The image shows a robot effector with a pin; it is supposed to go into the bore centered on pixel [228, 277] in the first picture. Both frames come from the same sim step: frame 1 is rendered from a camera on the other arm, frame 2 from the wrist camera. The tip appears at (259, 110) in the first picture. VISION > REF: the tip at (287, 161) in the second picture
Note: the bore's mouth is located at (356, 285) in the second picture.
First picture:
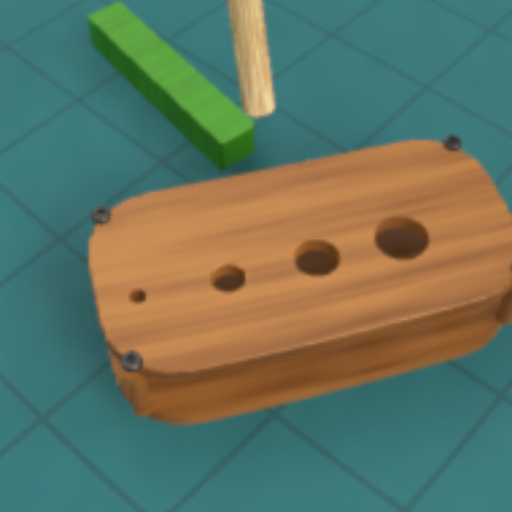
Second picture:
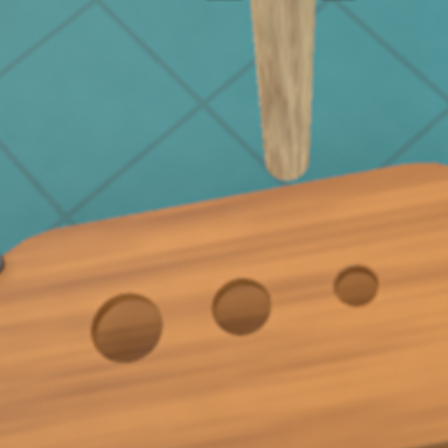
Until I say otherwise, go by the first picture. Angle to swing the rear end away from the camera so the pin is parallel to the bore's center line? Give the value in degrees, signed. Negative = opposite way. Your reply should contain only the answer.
-8
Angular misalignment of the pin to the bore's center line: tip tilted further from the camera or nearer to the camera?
Nearer
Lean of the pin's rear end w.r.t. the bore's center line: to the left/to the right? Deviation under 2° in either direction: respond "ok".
Left
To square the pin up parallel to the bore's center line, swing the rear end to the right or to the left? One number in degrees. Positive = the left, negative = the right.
-5
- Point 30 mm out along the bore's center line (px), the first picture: (223, 198)
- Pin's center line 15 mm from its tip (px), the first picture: (250, 48)
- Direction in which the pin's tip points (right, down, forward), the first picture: [0.08, 0.81, 0.58]
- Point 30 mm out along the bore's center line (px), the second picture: (350, 228)
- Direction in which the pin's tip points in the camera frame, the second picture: [0.00, 0.24, 0.97]
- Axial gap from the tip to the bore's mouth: 56.9 mm
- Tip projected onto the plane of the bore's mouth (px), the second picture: (314, 285)
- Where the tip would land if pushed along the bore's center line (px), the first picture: (261, 275)
